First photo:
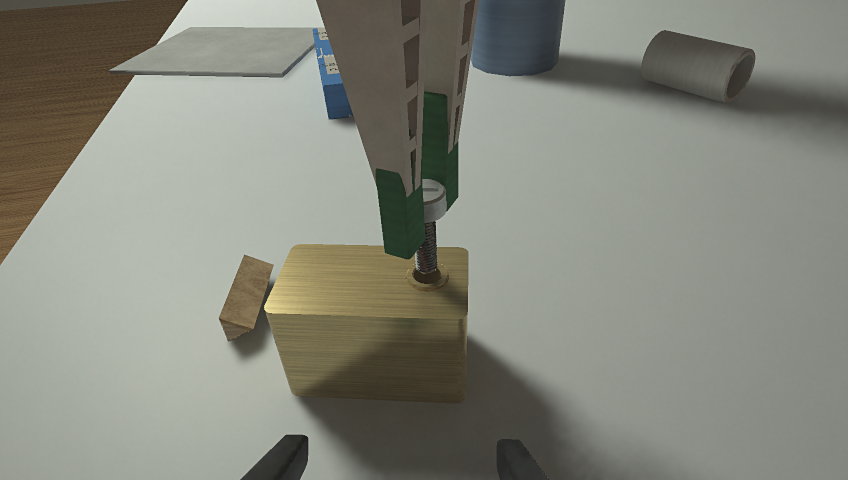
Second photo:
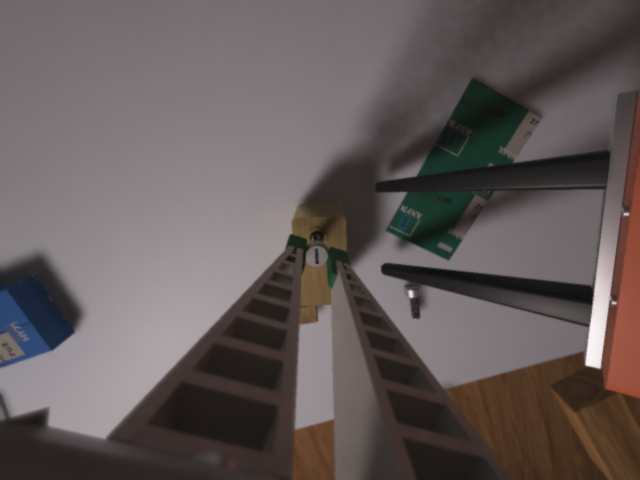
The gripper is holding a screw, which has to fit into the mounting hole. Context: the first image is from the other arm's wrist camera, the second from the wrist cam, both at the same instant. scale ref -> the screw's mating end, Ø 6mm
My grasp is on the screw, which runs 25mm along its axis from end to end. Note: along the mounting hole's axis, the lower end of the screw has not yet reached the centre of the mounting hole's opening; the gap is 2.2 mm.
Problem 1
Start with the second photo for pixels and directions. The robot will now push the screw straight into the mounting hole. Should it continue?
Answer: Yes. It's lined up and straight, so guide it straight in.
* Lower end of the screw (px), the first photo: (426, 266)
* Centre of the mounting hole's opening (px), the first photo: (427, 273)
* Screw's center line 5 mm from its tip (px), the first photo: (425, 252)
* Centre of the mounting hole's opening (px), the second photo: (317, 237)
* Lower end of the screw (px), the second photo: (316, 239)
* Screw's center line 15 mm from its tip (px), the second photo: (316, 249)
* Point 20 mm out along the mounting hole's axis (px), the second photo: (316, 250)
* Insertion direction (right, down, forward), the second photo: [0.00, -0.31, 0.95]
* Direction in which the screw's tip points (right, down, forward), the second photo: [-0.01, -0.32, 0.95]
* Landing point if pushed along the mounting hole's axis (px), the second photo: (316, 238)
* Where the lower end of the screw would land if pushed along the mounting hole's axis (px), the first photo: (426, 273)
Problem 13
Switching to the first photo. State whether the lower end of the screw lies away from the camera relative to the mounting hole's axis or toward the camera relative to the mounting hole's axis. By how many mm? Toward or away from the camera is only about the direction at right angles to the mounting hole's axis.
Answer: 0.3 mm away
